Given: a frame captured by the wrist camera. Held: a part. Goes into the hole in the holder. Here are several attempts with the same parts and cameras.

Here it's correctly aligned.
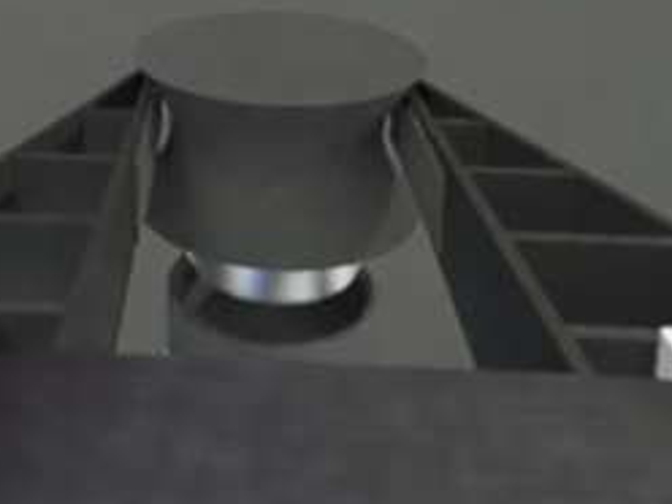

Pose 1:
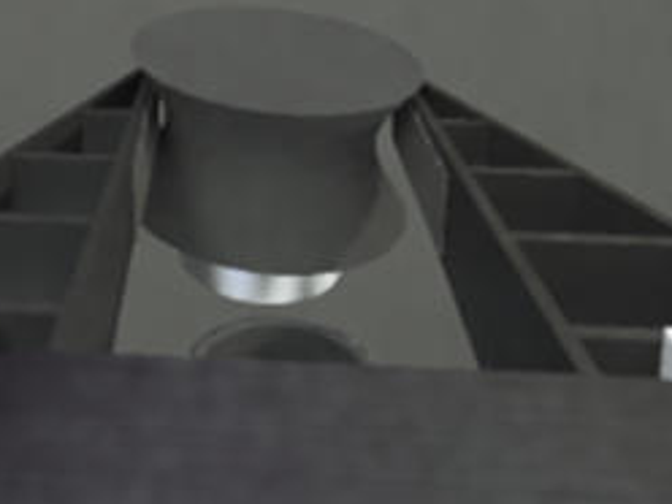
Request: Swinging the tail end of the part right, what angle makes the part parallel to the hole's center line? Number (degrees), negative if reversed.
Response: -4

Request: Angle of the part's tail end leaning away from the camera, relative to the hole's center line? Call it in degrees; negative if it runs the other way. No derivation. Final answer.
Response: -2

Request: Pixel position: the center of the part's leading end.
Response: [257, 252]

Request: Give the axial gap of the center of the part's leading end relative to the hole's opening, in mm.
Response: 25

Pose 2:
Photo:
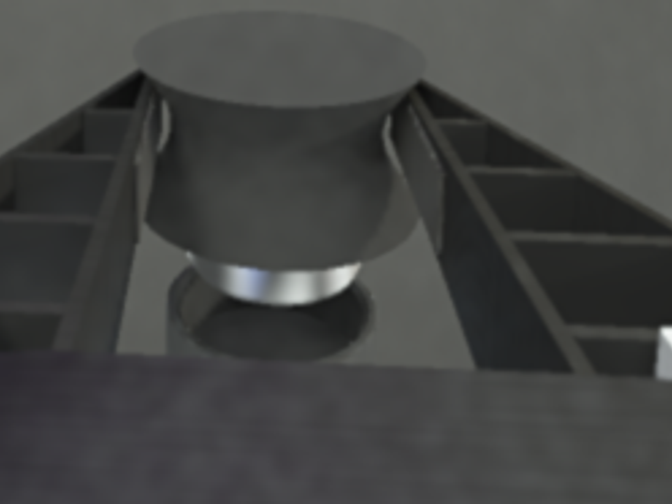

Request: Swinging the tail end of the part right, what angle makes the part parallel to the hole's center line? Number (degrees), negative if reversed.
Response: 0

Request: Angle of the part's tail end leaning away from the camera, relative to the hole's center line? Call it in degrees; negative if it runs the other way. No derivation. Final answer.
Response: 0

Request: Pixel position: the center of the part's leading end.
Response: [272, 255]

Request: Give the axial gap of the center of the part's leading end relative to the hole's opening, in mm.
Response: 8

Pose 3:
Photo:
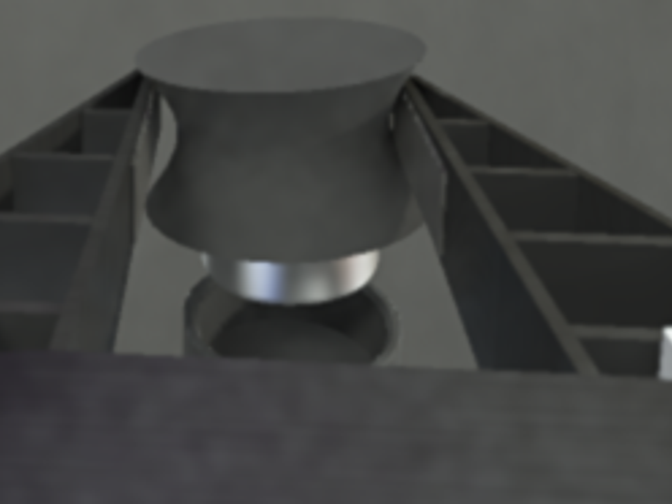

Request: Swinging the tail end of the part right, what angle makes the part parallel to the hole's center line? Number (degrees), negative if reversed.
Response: 4

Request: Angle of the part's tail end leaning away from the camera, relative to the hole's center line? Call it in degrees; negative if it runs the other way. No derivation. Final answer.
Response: 3

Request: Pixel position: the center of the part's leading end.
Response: [290, 260]

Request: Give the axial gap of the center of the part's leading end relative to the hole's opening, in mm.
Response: 8

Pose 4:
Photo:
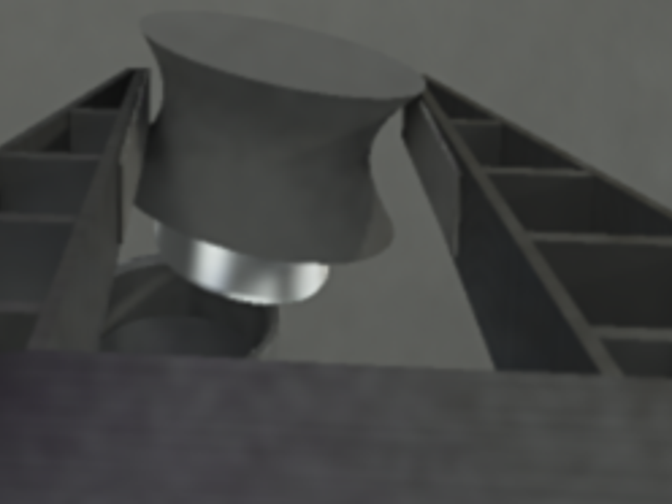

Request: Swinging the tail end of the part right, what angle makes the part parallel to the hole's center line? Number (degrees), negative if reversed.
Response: -10

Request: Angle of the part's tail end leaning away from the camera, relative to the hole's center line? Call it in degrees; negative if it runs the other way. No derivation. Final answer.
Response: 5

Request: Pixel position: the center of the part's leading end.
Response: [238, 257]

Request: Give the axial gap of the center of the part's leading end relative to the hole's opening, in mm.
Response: 9

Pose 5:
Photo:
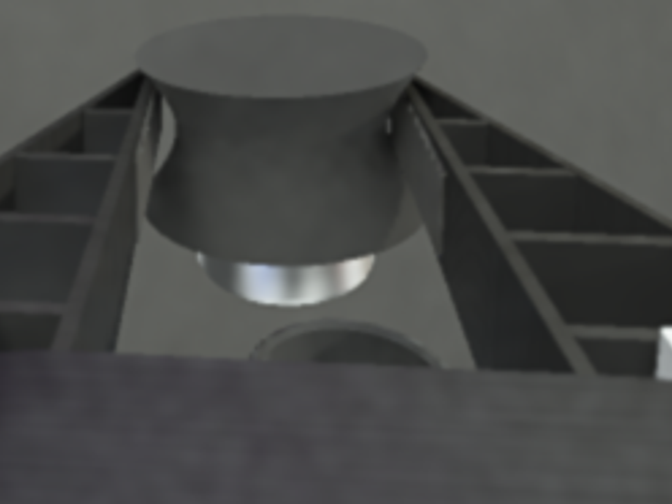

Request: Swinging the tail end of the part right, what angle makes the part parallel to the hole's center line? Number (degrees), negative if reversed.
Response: 3

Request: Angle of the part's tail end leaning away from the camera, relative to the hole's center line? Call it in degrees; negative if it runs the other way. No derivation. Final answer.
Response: -2

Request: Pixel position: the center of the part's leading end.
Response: [284, 258]

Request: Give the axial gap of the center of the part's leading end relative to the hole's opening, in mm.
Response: 22

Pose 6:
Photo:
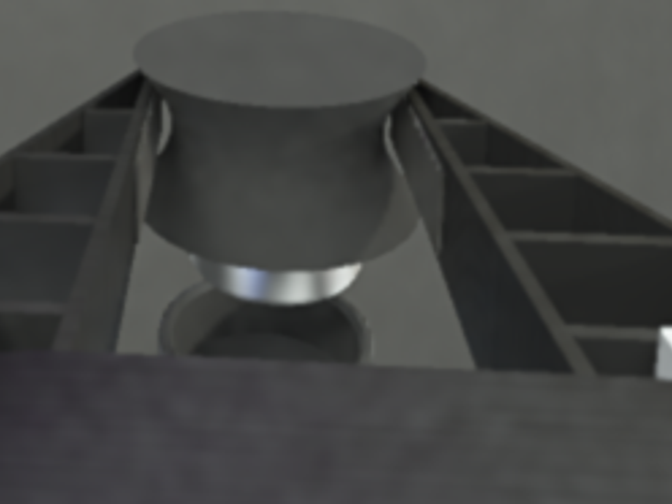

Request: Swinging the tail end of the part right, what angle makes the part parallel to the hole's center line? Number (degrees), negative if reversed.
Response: 0

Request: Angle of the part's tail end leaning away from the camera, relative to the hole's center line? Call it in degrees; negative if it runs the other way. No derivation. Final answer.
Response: 0

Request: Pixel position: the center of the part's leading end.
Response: [274, 255]

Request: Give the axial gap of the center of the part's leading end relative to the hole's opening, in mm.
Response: 12
